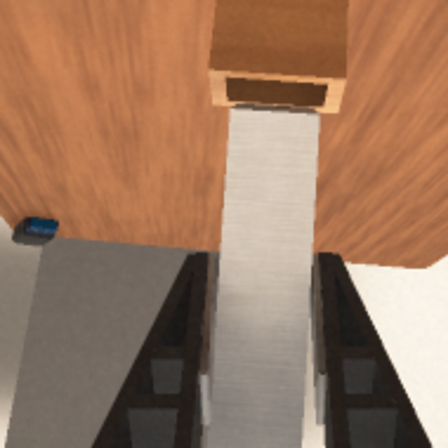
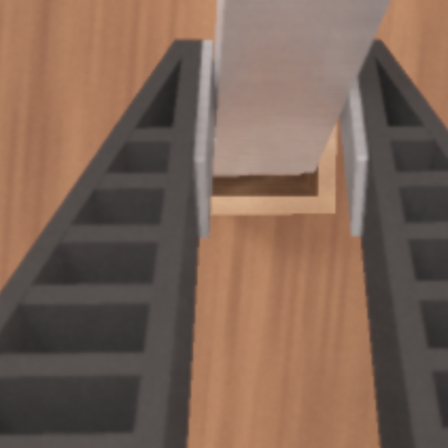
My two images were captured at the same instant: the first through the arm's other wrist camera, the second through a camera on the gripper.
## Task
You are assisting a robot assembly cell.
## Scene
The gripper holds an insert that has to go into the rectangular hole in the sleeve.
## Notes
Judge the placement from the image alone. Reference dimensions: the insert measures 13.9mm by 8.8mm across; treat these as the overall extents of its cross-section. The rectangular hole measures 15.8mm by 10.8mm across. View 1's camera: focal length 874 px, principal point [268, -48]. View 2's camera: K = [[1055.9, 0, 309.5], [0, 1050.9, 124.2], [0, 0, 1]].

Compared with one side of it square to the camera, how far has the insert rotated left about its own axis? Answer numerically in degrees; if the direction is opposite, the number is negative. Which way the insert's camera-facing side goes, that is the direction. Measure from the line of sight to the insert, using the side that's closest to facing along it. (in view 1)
1.1
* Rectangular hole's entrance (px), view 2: [262, 158]
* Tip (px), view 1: [275, 106]
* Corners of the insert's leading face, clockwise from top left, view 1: [235, 104], [238, 103], [314, 108], [315, 109]
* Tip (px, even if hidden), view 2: [262, 144]
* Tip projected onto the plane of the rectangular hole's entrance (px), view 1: [276, 97]
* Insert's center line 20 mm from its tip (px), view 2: [272, 100]
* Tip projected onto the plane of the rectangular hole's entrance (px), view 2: [261, 143]

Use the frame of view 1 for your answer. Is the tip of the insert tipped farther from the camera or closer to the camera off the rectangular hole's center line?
Closer
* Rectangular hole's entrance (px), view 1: [276, 92]
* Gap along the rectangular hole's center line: 0.0014 m
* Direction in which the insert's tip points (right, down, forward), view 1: [0.06, -0.99, 0.15]
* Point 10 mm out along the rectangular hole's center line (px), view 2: [267, 166]
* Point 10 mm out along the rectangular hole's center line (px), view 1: [271, 154]
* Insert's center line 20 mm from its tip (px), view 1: [267, 235]
